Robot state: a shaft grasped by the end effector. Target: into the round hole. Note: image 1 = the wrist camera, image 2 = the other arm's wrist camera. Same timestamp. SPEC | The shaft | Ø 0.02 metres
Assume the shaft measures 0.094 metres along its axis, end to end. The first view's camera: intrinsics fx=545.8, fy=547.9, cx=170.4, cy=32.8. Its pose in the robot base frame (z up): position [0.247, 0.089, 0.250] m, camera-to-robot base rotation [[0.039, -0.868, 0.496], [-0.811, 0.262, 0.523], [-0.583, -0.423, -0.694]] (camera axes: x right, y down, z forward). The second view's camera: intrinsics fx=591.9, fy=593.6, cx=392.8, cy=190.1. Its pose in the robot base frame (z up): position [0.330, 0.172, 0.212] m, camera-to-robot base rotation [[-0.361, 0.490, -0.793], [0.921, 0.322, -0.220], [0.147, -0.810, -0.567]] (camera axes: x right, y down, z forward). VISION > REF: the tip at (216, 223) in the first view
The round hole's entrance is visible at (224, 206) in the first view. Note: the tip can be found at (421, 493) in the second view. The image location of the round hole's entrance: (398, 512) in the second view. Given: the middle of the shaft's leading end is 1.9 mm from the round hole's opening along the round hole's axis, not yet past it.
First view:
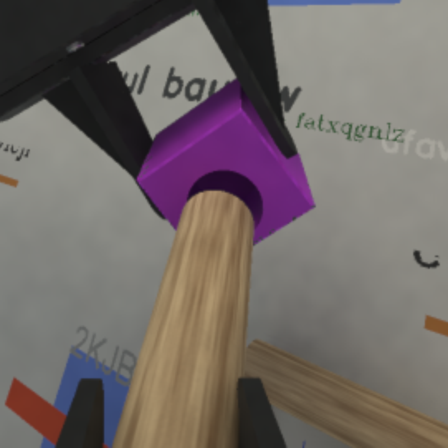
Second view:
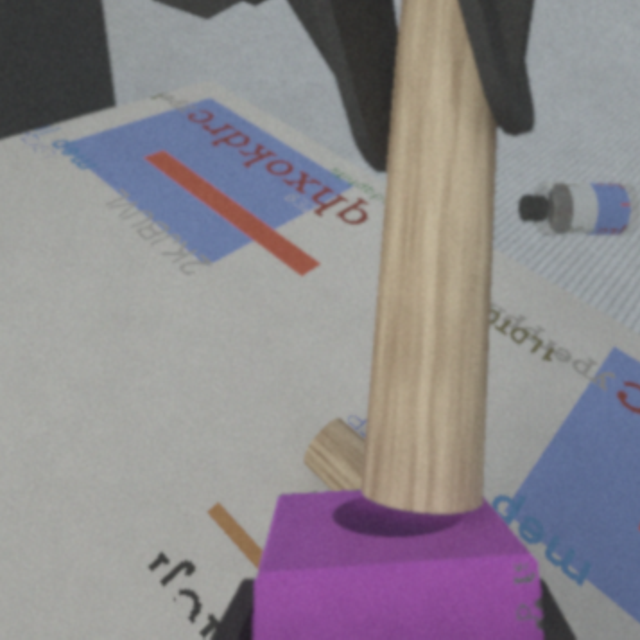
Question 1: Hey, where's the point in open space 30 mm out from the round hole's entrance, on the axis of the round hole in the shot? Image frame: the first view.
(222, 270)
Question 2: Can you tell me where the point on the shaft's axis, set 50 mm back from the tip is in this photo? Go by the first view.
(189, 377)
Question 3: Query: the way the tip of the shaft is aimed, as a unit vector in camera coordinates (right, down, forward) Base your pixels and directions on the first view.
[0.18, -0.23, 0.96]
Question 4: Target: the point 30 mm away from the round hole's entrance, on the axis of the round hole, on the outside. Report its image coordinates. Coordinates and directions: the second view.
(394, 318)
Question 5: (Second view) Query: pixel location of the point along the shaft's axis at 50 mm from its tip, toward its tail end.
(439, 195)
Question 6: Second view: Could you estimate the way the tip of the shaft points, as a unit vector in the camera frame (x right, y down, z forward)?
[-0.08, 0.97, -0.22]
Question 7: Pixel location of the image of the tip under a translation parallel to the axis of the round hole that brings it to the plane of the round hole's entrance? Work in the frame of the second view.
(421, 506)
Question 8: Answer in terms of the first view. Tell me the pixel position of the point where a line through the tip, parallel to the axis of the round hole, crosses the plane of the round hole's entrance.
(217, 220)
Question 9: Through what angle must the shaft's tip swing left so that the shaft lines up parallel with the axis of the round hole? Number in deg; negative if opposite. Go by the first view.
4
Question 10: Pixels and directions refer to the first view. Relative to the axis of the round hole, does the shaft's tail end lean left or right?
Left
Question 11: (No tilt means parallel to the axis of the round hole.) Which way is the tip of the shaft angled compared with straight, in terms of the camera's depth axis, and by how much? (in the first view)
Toward the camera, 5°
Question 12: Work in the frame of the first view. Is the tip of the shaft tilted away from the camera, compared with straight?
No
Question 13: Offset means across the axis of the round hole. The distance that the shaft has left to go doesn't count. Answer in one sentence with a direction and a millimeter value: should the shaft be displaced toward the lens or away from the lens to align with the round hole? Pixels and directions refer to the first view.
It should be displaced 4 mm toward the lens.
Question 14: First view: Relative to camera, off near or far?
Far
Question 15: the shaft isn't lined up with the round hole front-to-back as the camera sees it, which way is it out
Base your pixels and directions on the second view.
back, away from the camera
